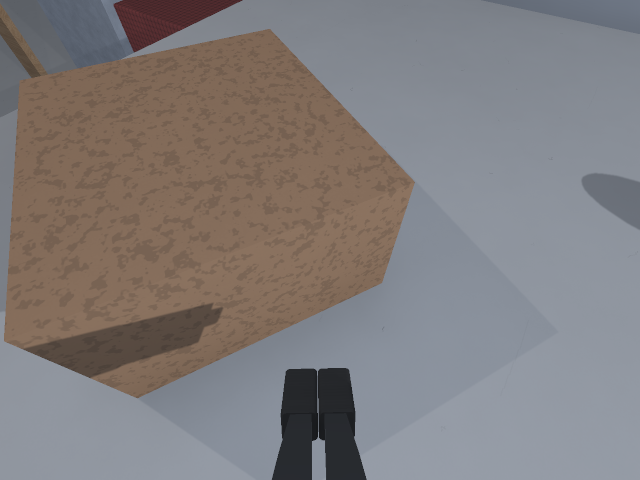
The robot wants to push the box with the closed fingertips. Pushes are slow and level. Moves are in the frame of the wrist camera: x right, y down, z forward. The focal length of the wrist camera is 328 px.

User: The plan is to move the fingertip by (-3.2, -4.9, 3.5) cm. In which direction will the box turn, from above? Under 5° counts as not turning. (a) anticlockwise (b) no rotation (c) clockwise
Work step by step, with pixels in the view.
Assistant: The push goes from (317, 381) to (238, 223).
In the view, it goes mostly up.
The center of mass is at (212, 188). Projected to the push's height, it's at (196, 143).
The push's line passes through the center of mass.
Pushing up, through the center of mass, slides it with almost no turn.
Answer: b

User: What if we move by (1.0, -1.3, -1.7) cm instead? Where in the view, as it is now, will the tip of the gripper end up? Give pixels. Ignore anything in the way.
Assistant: (356, 357)

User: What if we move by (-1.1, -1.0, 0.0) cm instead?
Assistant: (281, 347)

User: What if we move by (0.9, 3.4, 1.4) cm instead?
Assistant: (343, 463)

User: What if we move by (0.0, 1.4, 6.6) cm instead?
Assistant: (318, 352)

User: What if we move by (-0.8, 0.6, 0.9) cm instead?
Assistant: (293, 388)

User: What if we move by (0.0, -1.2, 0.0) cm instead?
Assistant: (317, 340)

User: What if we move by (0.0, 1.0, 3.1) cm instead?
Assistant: (318, 371)
